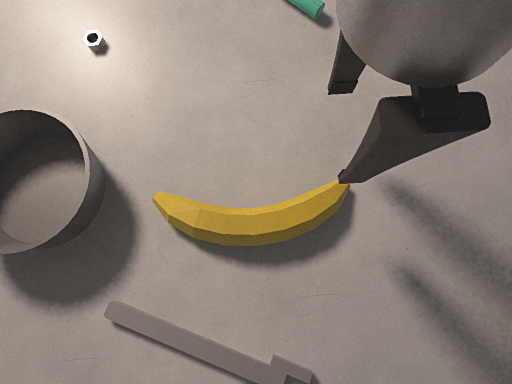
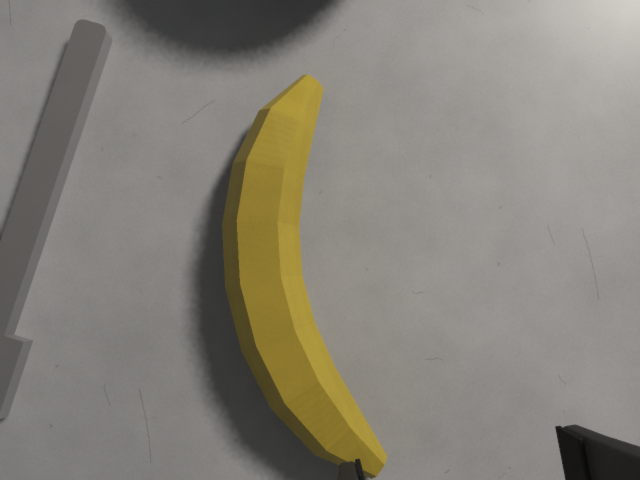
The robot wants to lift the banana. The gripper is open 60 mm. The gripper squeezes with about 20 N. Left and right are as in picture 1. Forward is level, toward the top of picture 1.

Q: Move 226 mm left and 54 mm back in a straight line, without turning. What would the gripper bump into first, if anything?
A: Nothing
